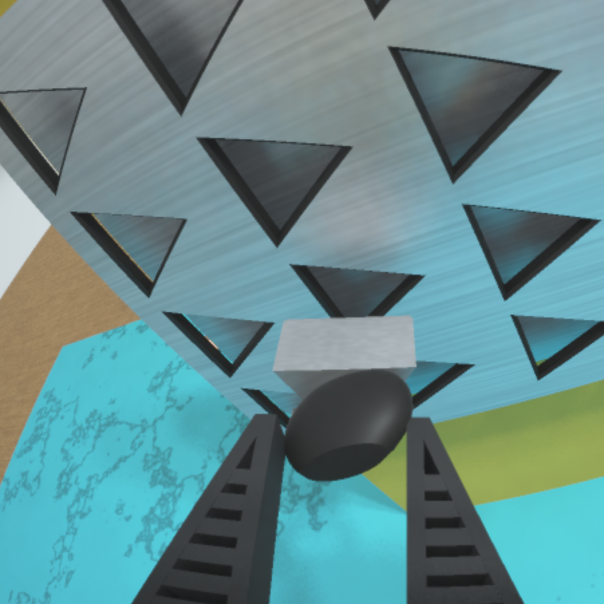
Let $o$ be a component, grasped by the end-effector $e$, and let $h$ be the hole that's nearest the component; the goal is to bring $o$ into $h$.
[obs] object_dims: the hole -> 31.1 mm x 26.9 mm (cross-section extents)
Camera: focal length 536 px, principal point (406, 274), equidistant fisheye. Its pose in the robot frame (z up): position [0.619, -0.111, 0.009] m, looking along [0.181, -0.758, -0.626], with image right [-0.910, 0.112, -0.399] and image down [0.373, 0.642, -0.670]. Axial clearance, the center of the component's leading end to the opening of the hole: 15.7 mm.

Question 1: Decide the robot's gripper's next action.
Swing the component's back end 9° away from the camera, pivoting on its leading end. Turn it 8° clockwise, as seen from its back end. Then push it straight in.

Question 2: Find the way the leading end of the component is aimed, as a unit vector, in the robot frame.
[-0.02, -0.99, -0.13]

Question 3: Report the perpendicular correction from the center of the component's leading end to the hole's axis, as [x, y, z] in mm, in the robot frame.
[-0.2, 0.0, 0.0]
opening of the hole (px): (355, 297)
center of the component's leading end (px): (350, 344)
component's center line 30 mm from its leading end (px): (344, 442)
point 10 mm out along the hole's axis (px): (352, 326)
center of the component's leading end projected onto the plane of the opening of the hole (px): (355, 297)
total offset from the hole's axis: 0.2 mm
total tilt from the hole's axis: 10°
